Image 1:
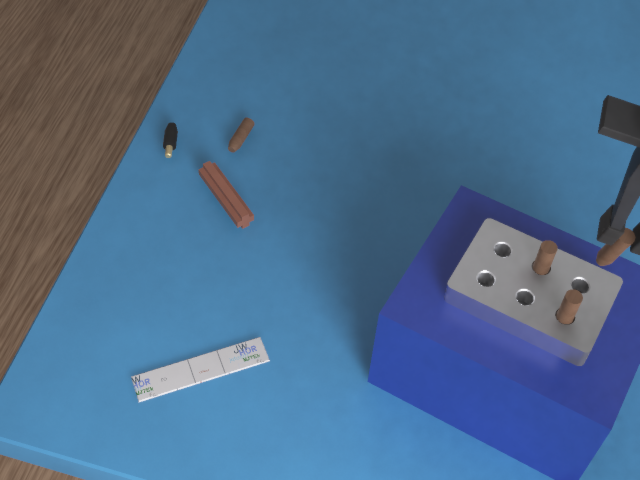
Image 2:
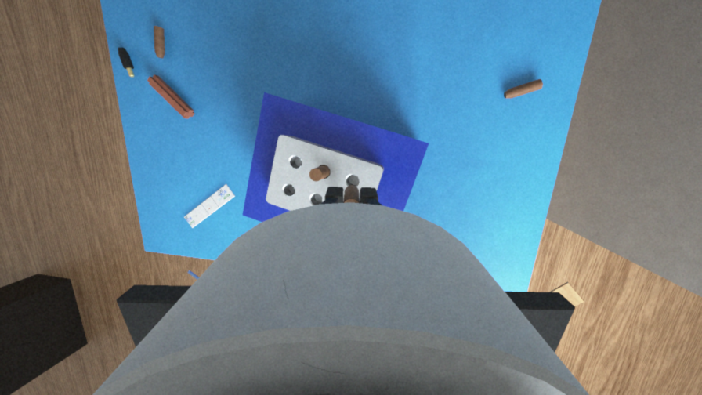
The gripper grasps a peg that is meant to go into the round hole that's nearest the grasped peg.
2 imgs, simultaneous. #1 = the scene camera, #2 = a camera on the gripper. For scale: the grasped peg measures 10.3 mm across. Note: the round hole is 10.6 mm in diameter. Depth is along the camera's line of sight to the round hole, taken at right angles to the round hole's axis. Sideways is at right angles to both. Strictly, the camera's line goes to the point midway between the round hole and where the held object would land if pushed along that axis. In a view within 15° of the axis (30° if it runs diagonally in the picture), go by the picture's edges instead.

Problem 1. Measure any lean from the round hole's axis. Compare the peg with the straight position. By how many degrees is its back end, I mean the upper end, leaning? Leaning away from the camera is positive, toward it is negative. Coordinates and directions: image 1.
-5°

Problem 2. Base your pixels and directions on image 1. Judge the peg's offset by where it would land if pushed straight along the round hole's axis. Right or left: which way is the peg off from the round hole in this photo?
It's off to the right.

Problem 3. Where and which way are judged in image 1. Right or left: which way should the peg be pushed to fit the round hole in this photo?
It should be pushed to the left.

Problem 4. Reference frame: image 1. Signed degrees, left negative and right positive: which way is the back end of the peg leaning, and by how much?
+11°

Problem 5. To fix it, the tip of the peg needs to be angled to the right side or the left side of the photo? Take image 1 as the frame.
It needs to be angled to the right side.

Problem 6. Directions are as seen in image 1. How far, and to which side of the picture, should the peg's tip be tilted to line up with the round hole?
11° to the right
